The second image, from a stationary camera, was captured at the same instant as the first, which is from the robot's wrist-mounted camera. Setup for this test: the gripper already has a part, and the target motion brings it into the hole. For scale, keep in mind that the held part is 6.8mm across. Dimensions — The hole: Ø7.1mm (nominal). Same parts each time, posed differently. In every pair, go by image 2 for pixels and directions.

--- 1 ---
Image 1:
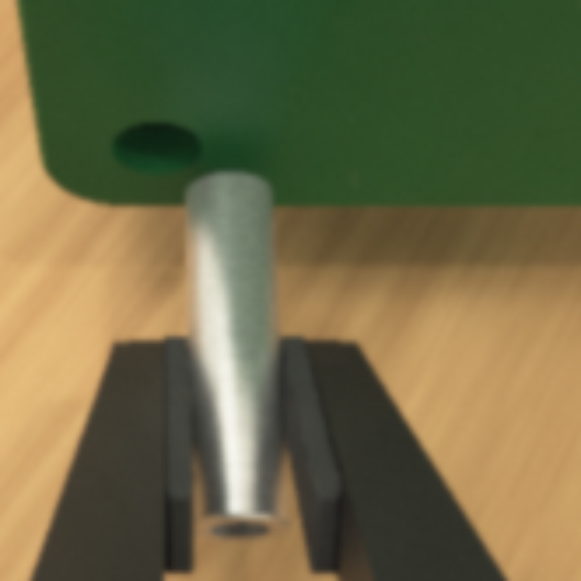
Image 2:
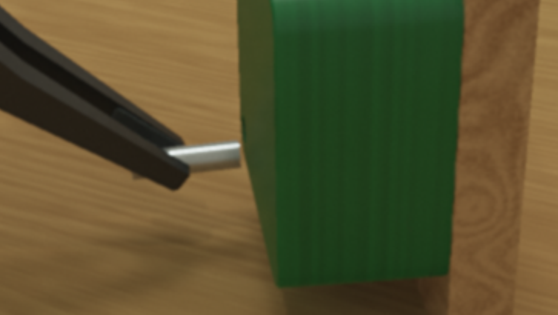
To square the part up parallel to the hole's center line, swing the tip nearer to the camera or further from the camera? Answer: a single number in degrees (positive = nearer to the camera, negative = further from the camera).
-1
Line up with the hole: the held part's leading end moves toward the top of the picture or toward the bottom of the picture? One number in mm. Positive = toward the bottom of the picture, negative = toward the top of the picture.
-5.9
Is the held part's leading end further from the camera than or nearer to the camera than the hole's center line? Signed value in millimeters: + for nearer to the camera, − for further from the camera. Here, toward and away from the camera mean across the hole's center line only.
3.1
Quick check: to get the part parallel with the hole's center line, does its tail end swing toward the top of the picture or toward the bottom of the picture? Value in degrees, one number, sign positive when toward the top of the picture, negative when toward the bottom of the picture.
2
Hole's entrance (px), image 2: (244, 129)

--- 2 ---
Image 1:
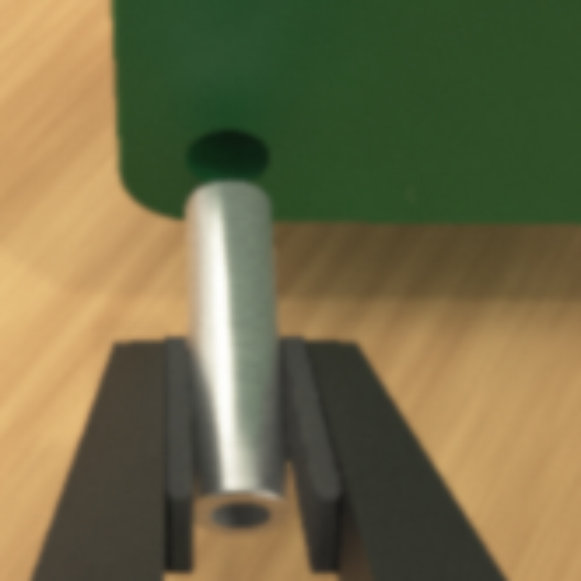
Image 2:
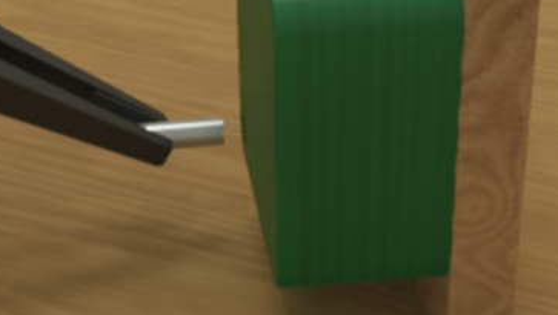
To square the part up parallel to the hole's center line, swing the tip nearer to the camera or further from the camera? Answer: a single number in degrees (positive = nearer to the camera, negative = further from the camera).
0
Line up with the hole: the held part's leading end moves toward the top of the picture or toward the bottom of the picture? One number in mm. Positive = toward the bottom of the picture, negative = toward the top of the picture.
-0.1
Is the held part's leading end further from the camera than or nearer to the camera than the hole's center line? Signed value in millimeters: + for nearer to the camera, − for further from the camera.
-0.1
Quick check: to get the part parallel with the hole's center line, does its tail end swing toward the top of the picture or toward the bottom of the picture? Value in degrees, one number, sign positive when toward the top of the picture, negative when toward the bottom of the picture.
0
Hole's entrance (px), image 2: (244, 129)

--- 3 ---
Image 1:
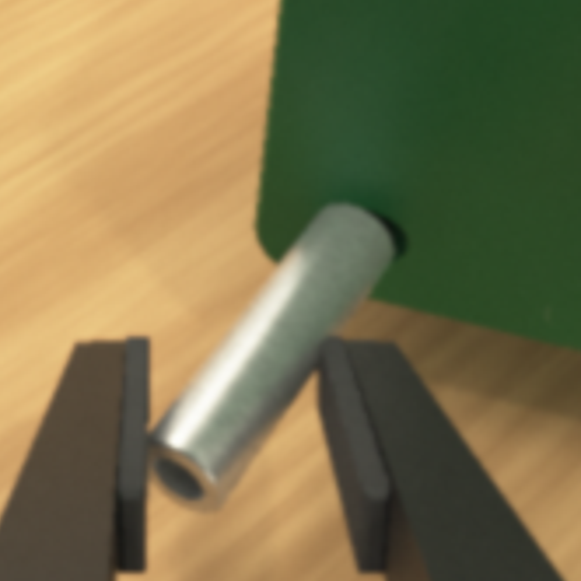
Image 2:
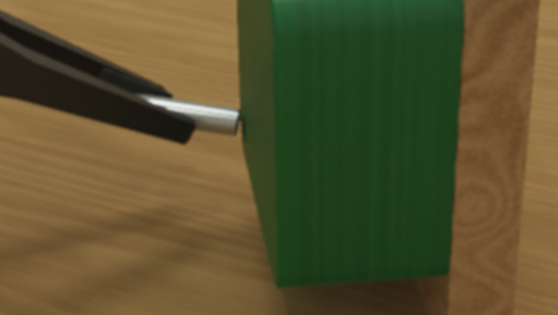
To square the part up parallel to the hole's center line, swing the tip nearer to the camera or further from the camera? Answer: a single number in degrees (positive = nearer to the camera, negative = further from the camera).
-12
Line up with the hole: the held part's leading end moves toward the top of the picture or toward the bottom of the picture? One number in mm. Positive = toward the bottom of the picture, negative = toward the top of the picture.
1.7
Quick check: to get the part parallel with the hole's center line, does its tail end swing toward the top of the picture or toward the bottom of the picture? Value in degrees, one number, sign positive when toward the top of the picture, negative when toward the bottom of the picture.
-13
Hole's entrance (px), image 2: (244, 129)

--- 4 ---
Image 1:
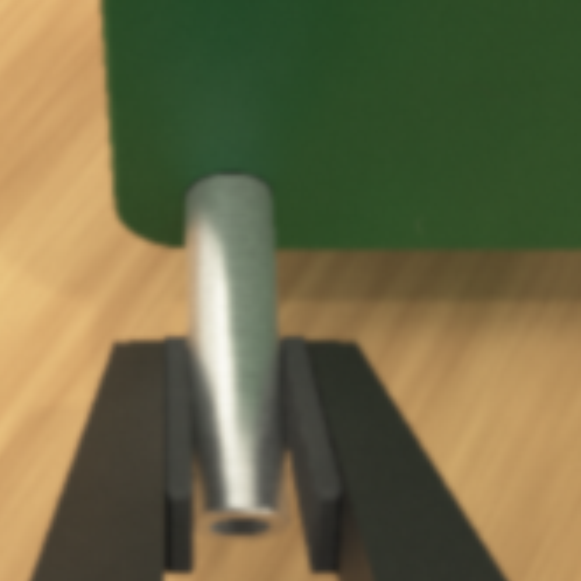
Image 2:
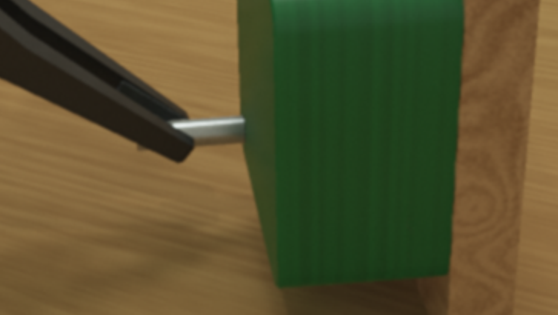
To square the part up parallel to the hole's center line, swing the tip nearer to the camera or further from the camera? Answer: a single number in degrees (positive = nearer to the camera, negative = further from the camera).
0
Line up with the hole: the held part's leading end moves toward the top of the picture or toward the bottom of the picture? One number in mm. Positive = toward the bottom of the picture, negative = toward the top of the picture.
0.0
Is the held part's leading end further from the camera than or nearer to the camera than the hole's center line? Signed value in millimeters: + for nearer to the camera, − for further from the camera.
0.0
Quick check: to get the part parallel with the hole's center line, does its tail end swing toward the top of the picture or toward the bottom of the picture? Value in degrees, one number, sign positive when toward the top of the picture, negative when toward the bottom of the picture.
0
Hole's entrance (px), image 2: (244, 129)

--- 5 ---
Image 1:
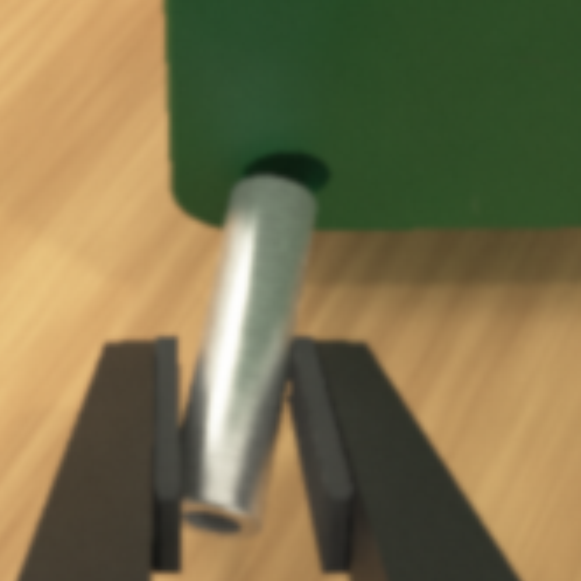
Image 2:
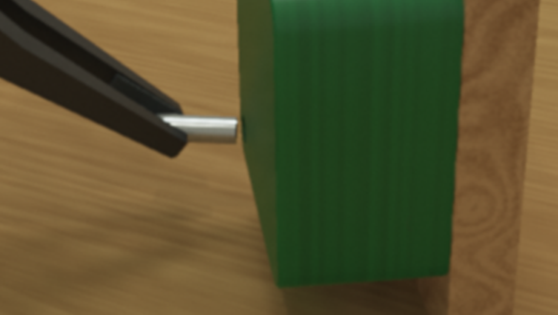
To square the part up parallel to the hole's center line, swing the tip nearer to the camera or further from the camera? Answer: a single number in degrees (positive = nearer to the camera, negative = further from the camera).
-10
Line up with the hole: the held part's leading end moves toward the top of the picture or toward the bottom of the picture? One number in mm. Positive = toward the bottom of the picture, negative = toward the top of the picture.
-0.2
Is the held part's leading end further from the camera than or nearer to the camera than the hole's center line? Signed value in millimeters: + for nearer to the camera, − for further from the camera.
-1.3
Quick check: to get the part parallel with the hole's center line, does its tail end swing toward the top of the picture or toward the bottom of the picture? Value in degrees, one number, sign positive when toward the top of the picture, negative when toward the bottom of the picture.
-7
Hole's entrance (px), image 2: (244, 129)
